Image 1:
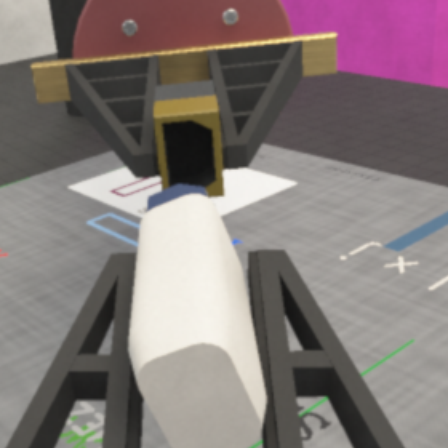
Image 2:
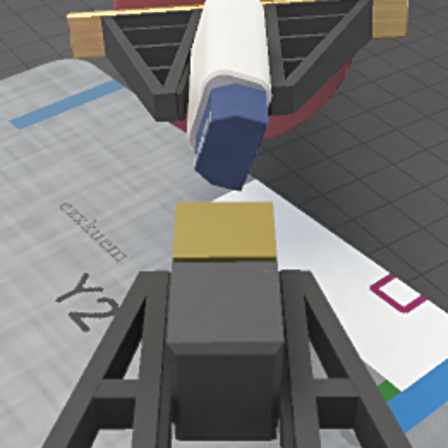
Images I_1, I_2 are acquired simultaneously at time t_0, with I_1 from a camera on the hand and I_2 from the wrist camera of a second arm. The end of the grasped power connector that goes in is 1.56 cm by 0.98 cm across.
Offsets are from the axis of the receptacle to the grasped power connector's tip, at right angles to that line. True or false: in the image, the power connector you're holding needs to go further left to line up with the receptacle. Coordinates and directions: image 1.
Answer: False
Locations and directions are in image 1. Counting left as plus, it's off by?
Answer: 1 mm
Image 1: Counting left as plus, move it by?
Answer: -1 mm
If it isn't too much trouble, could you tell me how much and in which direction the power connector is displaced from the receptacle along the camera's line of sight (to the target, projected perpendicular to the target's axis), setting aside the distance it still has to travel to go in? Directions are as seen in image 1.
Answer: 2 mm away from the camera
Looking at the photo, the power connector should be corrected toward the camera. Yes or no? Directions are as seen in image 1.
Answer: Yes
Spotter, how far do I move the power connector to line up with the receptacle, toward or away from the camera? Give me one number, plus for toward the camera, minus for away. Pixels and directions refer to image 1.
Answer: +2 mm
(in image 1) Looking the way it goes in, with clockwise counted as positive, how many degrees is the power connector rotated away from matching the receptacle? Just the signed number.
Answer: -17
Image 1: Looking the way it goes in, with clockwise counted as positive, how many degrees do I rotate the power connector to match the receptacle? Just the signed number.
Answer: +17
